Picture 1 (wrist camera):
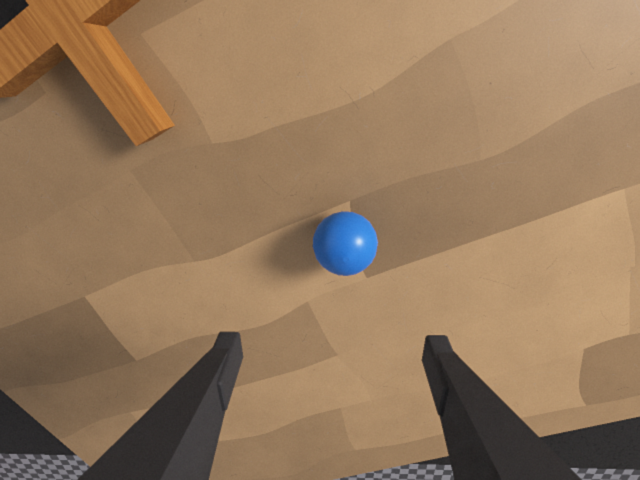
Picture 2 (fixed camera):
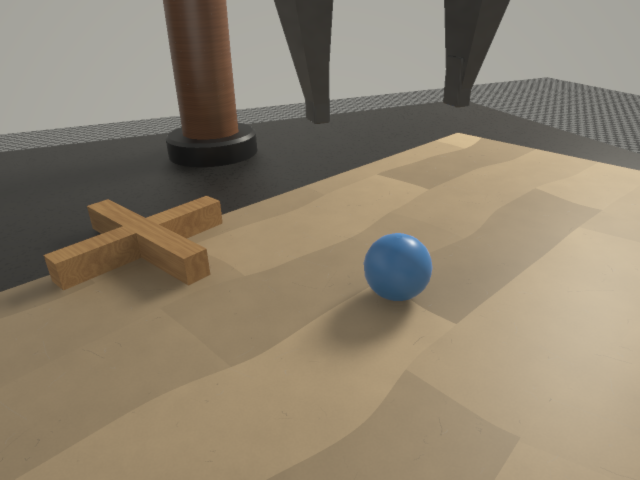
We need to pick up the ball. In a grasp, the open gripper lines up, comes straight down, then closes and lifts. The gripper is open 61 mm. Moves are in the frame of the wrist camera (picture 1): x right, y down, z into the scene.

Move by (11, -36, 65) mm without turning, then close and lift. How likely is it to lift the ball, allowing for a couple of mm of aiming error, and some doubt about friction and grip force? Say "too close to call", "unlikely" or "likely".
too close to call

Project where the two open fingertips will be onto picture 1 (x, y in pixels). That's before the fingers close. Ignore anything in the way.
(291, 238) and (407, 239)

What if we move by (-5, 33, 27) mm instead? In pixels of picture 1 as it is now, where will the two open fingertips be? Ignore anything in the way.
(244, 402) and (391, 406)

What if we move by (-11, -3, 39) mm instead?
(238, 312) and (373, 314)

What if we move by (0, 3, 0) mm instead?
(242, 354) and (423, 358)
